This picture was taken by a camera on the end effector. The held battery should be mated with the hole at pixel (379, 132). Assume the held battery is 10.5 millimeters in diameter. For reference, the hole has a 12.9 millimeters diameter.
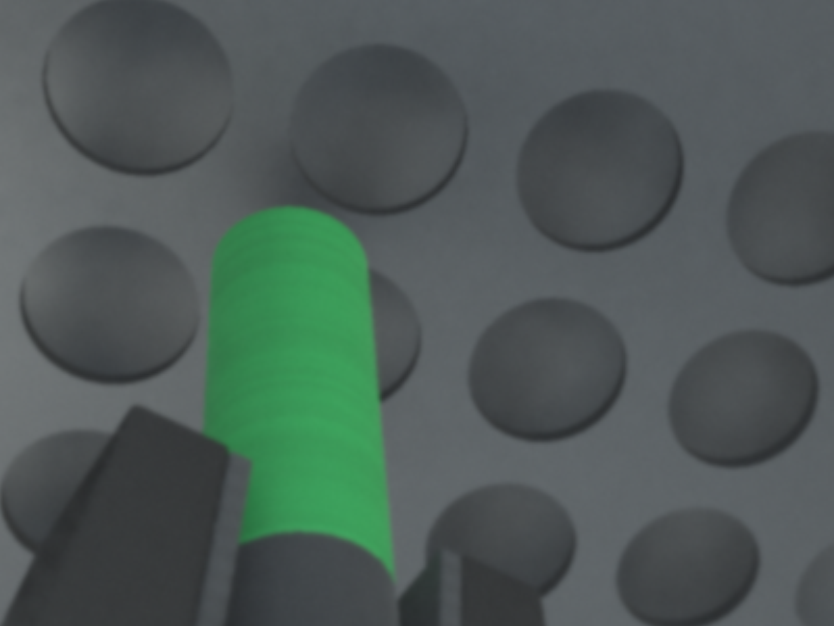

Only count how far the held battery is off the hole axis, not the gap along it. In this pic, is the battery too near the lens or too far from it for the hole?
Too far
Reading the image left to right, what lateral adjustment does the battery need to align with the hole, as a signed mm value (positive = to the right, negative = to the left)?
+7.2 mm
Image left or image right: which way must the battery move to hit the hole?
Image right
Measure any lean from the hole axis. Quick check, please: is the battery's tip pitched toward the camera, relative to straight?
Yes
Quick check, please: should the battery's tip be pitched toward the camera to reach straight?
No
